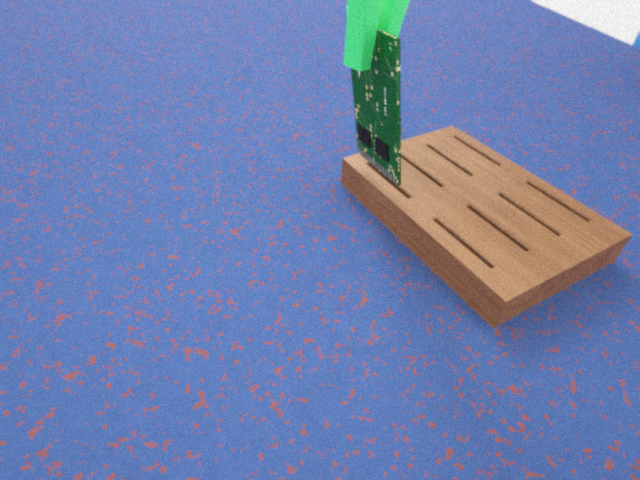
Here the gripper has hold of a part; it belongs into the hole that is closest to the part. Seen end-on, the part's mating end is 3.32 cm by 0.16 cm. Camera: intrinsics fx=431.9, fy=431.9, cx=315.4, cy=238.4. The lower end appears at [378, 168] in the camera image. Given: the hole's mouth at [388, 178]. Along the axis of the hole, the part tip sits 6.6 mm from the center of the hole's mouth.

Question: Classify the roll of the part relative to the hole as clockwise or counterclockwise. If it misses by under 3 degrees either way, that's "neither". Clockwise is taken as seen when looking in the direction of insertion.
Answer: neither
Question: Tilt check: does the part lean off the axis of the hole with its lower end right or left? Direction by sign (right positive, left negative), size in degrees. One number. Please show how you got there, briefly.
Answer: Lower end at [378, 168]
50 mm back along its center line: [373, 65]
If it were straight, that would be at [392, 60]
The difference has a component of 18.3 px left
At about 2.55 px/mm, that's 18.3 / 2.55 = 7.2 mm
Its top leans asin(7.2 / 50) = 8° that way, so its lower end points right
Answer: 8
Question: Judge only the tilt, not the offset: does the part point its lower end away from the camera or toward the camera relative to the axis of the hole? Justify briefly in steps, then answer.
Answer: Lower end at [378, 168]
50 mm back along its center line: [373, 65]
If it were straight, that would be at [392, 60]
The difference has a component of 4.0 px toward the camera
At about 0.93 px/mm, that's 4.0 / 0.93 = 4.3 mm
Its top leans asin(4.3 / 50) = 5° that way, so its lower end points away from the camera
Answer: Away
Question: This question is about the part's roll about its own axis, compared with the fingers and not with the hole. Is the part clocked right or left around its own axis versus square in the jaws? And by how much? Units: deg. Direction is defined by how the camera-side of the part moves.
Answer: 17 degrees left
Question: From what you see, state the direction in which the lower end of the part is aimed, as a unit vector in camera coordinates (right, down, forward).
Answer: [0.14, 0.70, 0.70]
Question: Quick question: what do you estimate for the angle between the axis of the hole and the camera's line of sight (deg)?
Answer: 57
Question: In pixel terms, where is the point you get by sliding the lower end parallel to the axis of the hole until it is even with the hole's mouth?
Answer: [376, 179]
